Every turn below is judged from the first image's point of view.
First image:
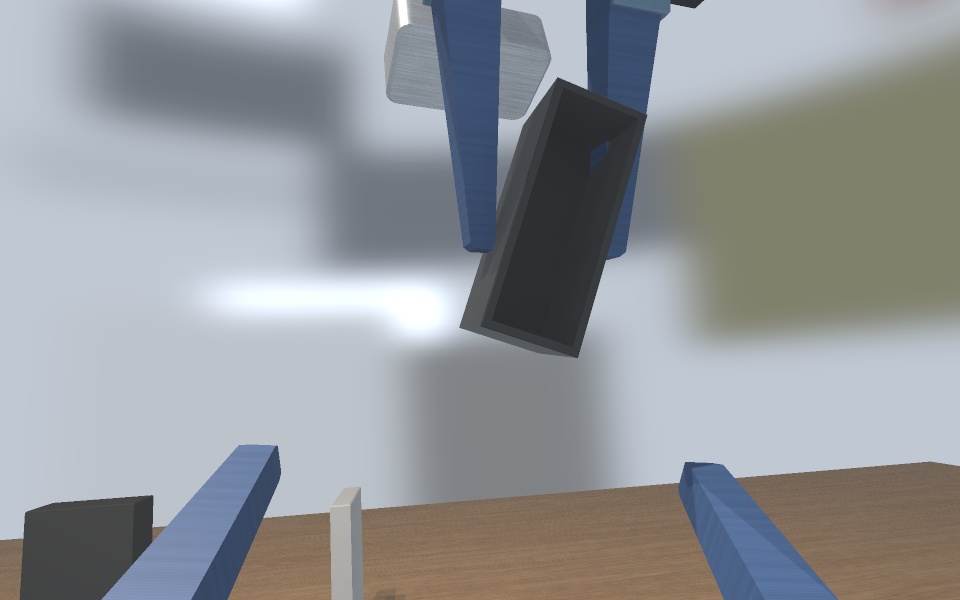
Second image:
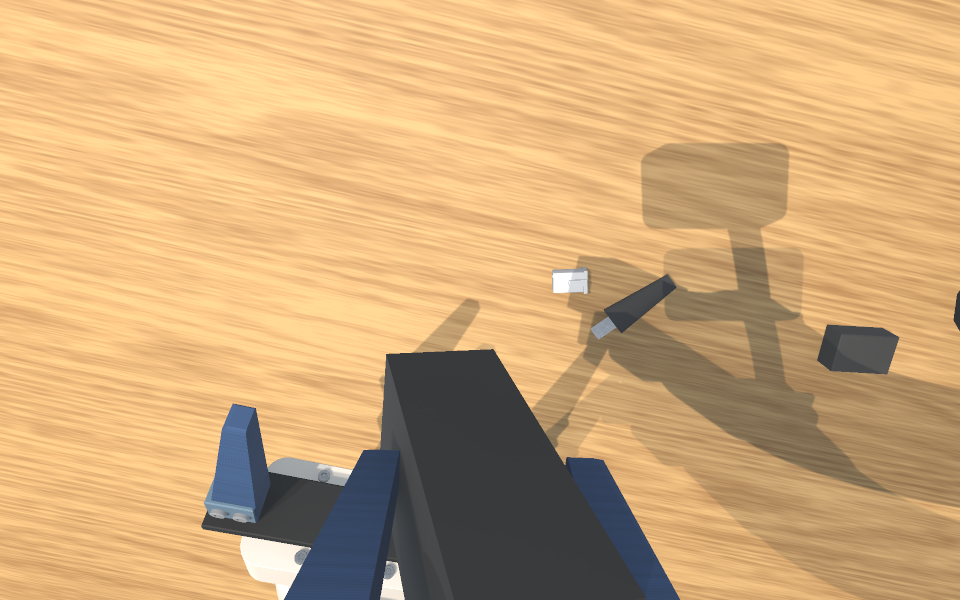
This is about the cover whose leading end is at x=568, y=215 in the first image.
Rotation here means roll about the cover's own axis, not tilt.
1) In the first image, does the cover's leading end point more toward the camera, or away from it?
Toward
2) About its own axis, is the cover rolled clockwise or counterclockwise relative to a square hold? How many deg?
Clockwise, 17°
